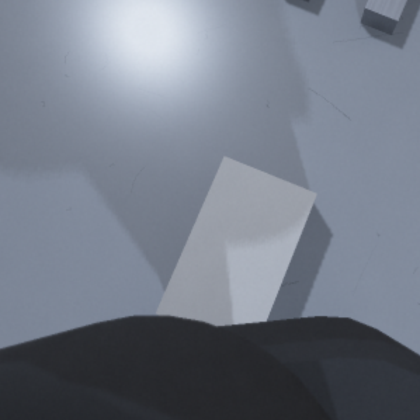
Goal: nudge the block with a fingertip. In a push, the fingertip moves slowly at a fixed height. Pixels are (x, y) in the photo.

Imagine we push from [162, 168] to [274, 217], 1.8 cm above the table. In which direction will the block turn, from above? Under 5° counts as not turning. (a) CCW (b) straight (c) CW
c

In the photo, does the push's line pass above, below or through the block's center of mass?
Above it

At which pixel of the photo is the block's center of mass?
[240, 253]

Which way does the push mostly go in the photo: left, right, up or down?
right
